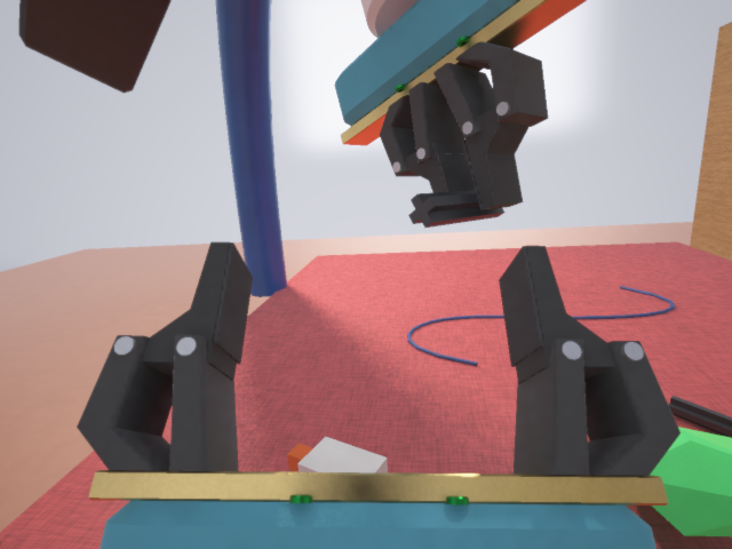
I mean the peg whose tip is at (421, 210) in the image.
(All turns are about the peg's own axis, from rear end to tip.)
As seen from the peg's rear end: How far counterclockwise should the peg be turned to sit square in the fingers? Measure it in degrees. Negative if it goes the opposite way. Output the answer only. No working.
15
